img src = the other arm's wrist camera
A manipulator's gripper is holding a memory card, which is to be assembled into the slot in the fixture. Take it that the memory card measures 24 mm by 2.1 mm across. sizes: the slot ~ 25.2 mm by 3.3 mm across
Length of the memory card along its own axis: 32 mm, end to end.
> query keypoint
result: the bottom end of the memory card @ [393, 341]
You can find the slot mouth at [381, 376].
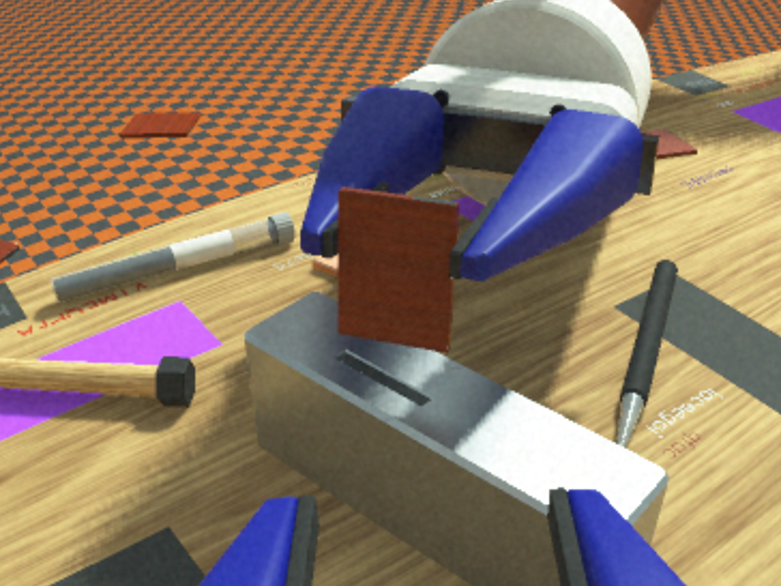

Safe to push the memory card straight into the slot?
Not yet. Swing the memory card's tail end 8 degrees closer to the camera, pivoting on its bottom. Turn it 23 degrees clockwise, as seen from its tail end. Move the memory card 3 mm left and 2 mm farther from the camera. Then guide it straight in.
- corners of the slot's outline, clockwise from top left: [335, 356], [345, 350], [431, 397], [421, 405]
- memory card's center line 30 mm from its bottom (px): [397, 205]
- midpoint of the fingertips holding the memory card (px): [389, 255]
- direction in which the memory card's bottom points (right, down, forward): [-0.06, 0.86, 0.50]
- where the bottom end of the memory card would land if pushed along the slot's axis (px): [393, 381]
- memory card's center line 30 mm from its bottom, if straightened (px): [394, 214]
